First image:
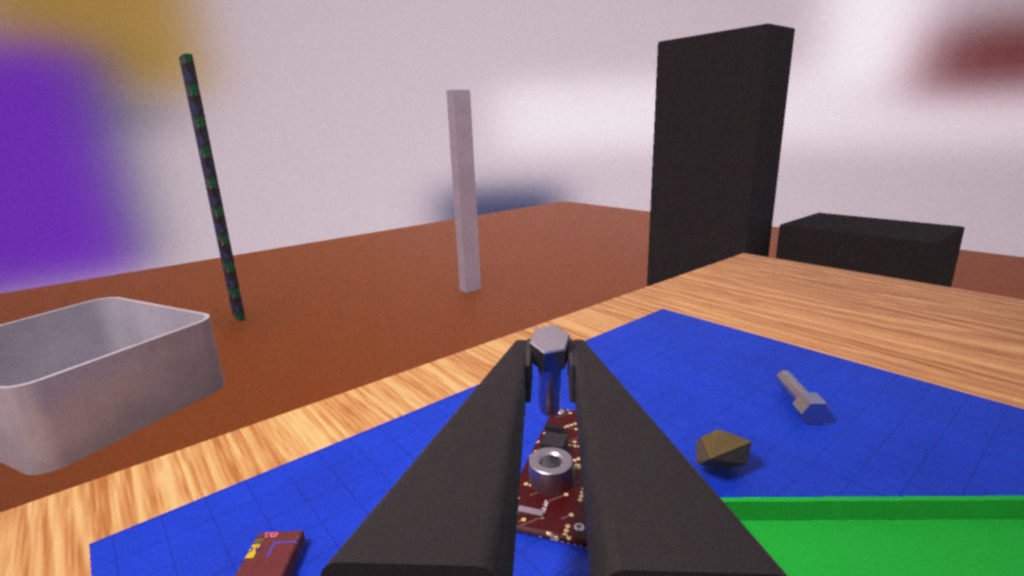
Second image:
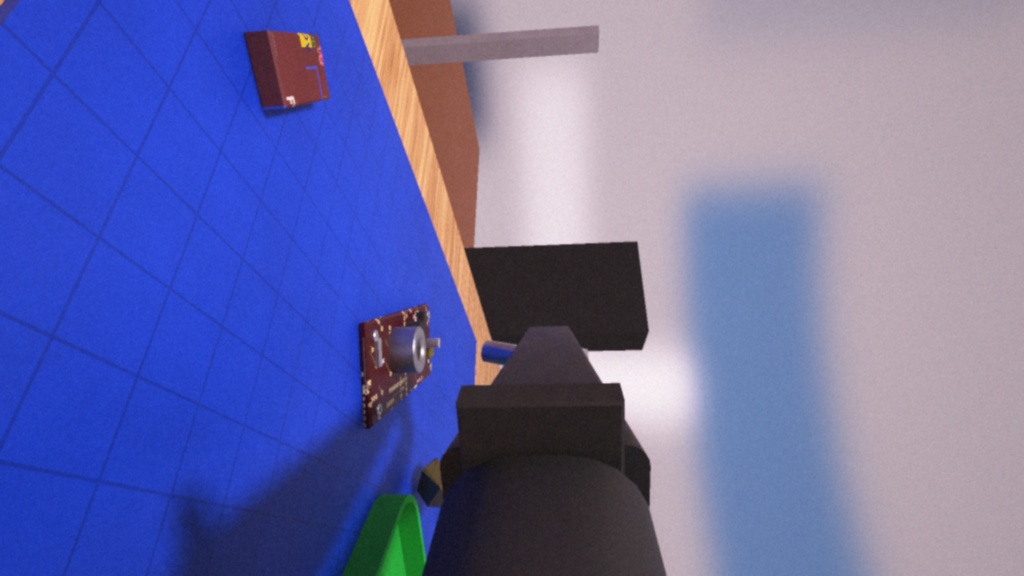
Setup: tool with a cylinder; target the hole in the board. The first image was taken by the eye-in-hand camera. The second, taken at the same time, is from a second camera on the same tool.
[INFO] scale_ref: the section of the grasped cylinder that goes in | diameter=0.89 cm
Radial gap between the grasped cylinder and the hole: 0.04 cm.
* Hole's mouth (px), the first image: [550, 459]
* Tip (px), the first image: [549, 406]
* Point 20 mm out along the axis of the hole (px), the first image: [550, 419]
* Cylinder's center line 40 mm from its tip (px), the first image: [550, 339]
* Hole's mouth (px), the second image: [420, 349]
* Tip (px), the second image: [486, 351]
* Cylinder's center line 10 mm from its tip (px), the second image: [508, 355]
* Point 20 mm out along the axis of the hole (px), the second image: [468, 348]
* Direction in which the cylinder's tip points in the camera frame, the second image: [-0.89, -0.10, 0.44]
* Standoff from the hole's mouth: 27.9 mm
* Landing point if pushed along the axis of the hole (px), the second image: [418, 352]
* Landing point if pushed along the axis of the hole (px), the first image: [550, 464]
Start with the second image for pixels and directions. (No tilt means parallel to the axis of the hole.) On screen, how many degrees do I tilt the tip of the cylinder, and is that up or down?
10°, down
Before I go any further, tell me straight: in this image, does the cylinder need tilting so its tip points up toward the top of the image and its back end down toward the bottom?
No
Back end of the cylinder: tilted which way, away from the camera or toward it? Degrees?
Toward the camera, 21°
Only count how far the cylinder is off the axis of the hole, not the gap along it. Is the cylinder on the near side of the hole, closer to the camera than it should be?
Yes
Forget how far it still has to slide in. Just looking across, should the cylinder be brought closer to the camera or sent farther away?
farther away
